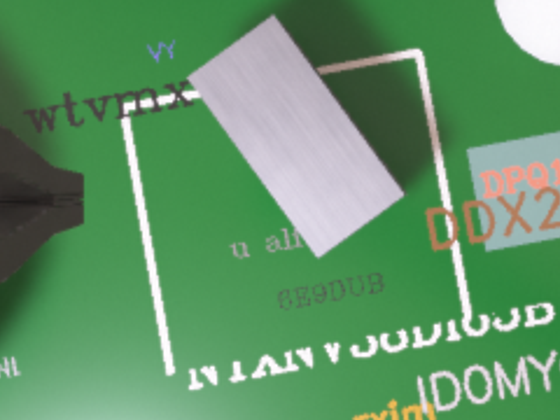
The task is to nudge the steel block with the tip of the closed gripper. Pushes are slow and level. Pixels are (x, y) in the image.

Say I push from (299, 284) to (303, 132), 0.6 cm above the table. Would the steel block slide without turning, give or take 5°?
No
